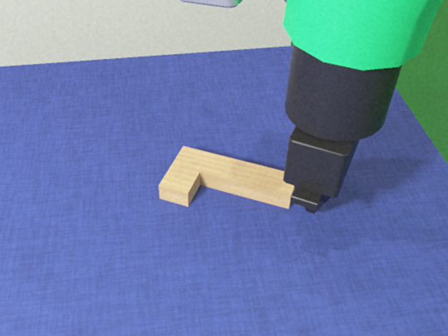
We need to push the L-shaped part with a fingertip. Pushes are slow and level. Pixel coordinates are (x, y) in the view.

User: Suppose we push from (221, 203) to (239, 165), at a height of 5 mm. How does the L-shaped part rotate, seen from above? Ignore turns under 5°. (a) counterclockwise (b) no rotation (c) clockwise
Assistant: a
